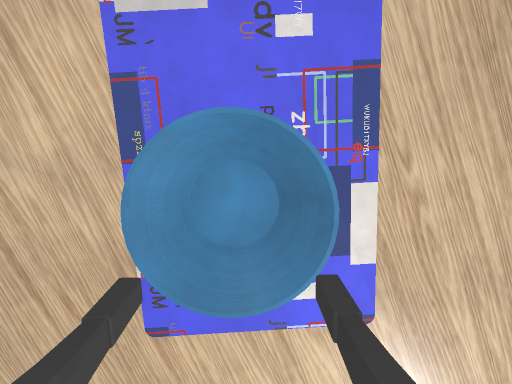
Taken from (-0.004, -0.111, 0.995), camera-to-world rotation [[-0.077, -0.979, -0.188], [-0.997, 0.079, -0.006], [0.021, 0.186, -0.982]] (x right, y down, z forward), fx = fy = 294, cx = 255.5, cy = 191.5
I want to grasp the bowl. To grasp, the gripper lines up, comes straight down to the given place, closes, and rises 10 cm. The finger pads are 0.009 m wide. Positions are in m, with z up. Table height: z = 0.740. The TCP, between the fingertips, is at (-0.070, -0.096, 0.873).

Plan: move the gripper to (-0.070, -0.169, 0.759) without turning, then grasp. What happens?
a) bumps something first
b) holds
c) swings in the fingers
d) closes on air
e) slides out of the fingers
c
